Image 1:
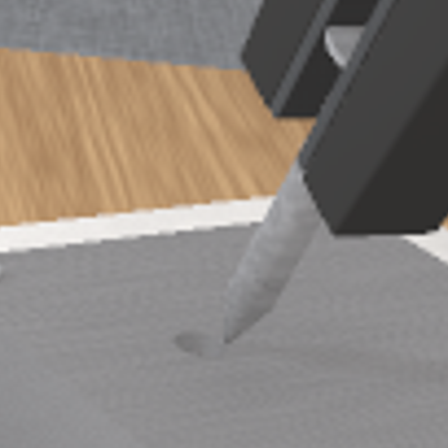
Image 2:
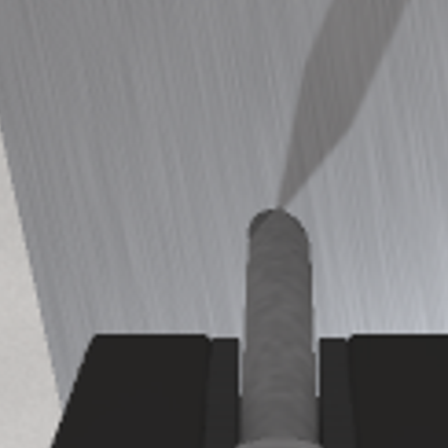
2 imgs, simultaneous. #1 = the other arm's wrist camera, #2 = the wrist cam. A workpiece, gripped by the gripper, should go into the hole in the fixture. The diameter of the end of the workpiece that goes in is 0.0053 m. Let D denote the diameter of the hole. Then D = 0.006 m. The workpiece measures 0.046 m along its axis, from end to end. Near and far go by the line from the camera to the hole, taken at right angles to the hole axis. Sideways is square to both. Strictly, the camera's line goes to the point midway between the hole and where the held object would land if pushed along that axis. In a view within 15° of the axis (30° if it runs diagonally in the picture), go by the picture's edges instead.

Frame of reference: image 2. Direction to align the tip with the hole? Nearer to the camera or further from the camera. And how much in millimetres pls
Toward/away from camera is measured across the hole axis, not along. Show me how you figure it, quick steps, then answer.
Image 2: tip at x=279, y=210, hole at x=278, y=240
Image 1: tip at x=226, y=341, hole at x=199, y=344
Let g be the gap along the axis, d the offset away from image 2's camera, and s the offset downward in image 2
s ≈ -1.8 mm
In image 2 it looks -1.9 mm out along the axis: 0.56 g + 0.83 d + 0.01 s = -1.9
In image 1 it looks 0.9 mm out along the axis: 0.91 g + 0.07 d - 0.42 s = 0.9
Solving: g = 0.4 mm, d = -2.5 mm
So: Further, 2.5 mm
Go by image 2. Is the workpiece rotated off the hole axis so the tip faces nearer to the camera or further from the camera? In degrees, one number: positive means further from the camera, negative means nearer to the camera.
+15
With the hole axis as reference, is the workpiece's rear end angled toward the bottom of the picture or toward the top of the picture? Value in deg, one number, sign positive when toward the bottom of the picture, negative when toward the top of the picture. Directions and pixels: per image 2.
+18
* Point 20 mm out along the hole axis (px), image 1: x=232, y=181
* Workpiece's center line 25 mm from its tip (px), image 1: x=307, y=191
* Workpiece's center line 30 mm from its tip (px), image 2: x=279, y=389
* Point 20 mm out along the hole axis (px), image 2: x=176, y=340
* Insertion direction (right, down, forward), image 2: [0.40, -0.31, 0.86]
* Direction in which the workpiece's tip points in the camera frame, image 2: [0.00, -0.34, 0.94]
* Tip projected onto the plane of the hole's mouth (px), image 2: x=280, y=209
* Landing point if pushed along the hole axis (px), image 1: x=225, y=344
